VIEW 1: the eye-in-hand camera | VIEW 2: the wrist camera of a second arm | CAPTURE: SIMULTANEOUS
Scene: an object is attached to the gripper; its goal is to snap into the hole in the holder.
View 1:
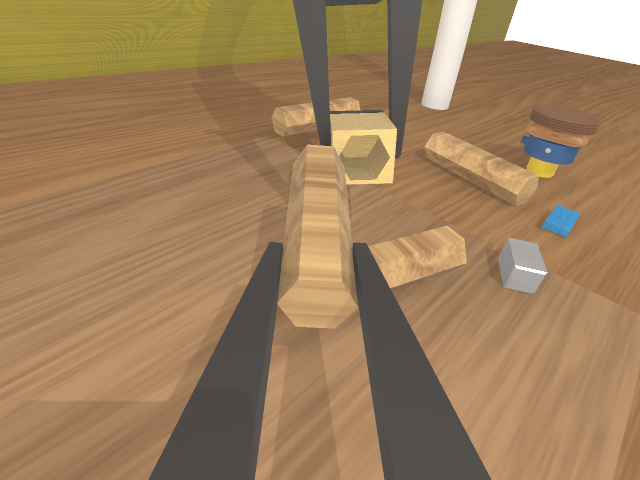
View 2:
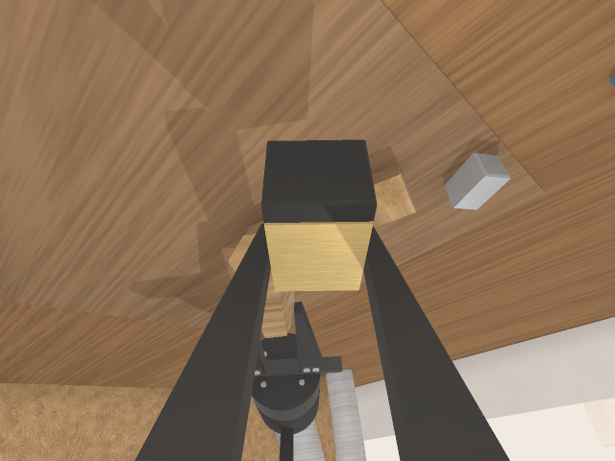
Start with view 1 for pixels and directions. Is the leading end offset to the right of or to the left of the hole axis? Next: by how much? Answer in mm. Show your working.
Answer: Leading end at x=319, y=166, hole at x=363, y=158
Gap along the axis ≈ 2.3 mm
Pushed straight in, it lands at x=319, y=164
Its miss has a component of 45.2 px to the left
Scale that way ≈ 1.72 px/mm
Offset = 45.2 / 1.72 = 26.3 mm
=> 26.3 mm left
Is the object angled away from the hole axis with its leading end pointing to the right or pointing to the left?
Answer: Right
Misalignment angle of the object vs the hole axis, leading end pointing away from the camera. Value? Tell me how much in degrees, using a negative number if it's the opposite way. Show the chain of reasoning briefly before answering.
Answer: If it were straight, the object would be seen about 19° from end-on
It's seen about 28° from end-on
Its tail end leans 28 - 19 = 9° further from the camera, so its leading end points nearer to the camera
=> -9
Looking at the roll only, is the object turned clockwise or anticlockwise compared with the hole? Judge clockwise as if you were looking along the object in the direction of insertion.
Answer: Clockwise
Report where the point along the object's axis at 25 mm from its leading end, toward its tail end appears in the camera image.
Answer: x=318, y=189
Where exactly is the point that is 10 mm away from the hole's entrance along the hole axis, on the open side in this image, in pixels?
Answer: x=365, y=163
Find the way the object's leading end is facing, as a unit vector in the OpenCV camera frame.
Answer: [0.00, -0.64, 0.77]
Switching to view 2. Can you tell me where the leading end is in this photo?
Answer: x=260, y=257
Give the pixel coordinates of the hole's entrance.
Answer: x=315, y=260
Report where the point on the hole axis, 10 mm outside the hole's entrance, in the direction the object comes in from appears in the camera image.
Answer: x=315, y=271
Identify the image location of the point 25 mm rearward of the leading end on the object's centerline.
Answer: x=264, y=277
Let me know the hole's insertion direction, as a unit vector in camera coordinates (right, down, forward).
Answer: [-0.01, -0.63, -0.78]
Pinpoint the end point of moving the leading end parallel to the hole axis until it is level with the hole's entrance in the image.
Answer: x=259, y=255
